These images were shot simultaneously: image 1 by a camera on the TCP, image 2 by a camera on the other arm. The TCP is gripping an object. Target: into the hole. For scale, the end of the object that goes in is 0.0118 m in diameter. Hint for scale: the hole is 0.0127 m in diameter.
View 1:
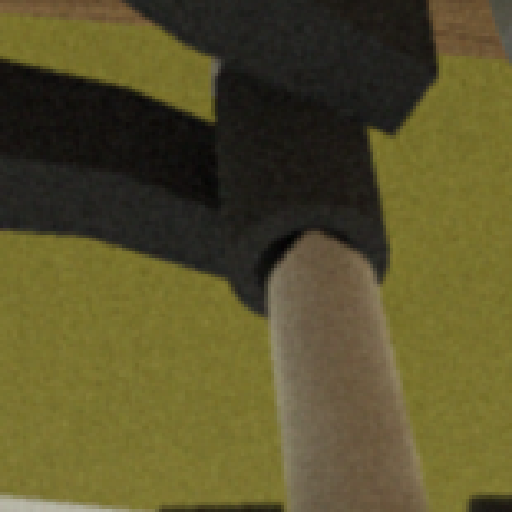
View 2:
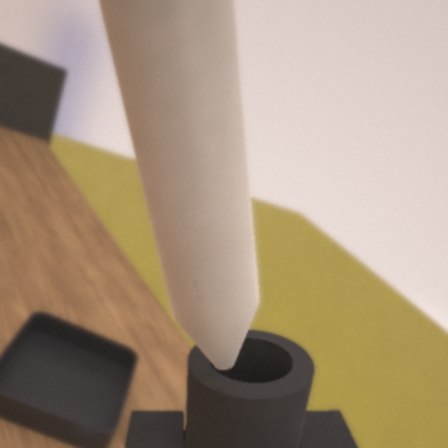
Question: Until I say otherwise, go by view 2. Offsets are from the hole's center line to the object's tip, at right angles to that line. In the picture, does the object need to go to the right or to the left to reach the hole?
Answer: It needs to go to the right.
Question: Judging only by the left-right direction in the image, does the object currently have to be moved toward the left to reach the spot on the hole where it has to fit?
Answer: No
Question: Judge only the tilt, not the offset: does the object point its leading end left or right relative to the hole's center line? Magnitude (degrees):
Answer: Right, 10 degrees
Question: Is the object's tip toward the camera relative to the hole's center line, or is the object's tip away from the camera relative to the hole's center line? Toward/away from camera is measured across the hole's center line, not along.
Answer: Toward
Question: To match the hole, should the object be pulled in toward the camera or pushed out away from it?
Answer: Pushed out
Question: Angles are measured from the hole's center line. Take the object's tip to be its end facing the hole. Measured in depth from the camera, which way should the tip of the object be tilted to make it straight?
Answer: Toward the camera
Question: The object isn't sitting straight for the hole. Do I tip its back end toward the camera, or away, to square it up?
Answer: Away
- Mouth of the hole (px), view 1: (308, 269)
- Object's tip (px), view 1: (313, 242)
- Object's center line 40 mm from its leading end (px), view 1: (350, 467)
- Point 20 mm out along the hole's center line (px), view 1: (326, 401)
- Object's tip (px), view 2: (224, 363)
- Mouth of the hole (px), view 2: (250, 359)
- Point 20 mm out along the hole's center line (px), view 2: (266, 225)
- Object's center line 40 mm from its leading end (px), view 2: (172, 38)
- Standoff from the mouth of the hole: 0.05 cm
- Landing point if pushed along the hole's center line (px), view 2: (224, 366)
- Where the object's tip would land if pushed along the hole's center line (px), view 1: (312, 239)
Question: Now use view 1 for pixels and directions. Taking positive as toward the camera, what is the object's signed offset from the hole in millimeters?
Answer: +4.5 mm
